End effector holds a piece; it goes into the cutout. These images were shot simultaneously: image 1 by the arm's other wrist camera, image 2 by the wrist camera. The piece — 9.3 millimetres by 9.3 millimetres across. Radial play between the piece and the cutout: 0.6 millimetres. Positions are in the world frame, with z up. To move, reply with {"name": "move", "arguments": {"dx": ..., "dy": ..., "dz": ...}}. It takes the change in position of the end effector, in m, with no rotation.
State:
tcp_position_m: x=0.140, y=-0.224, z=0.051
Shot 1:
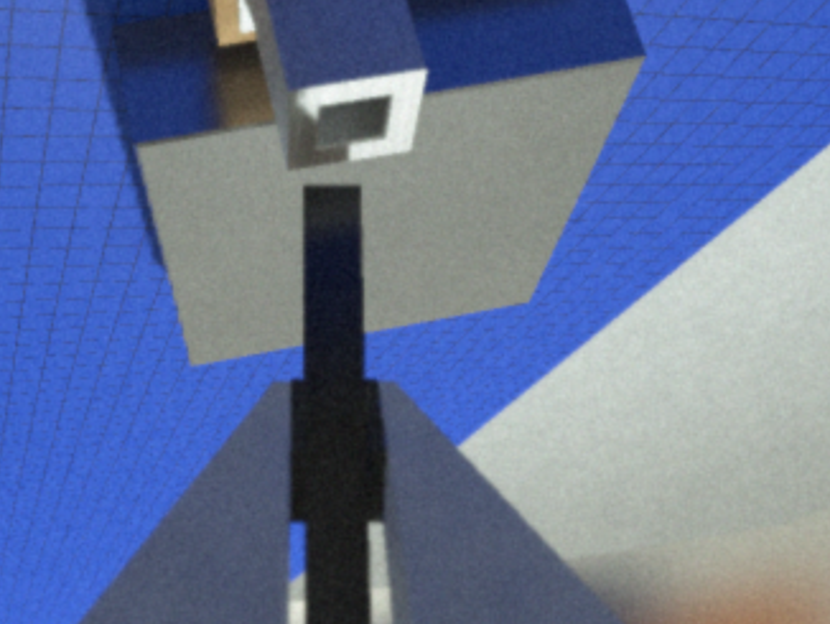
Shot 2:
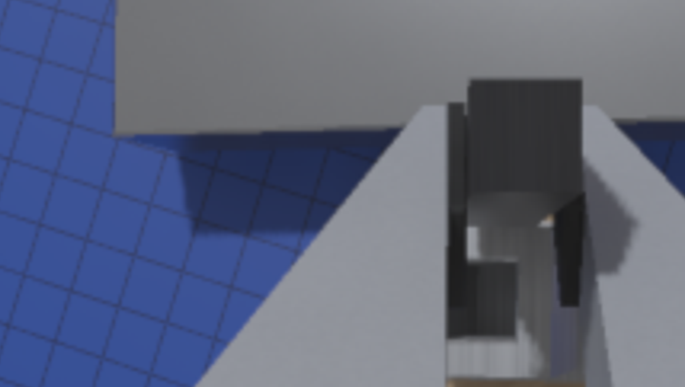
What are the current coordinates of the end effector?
x=0.140, y=-0.224, z=0.051
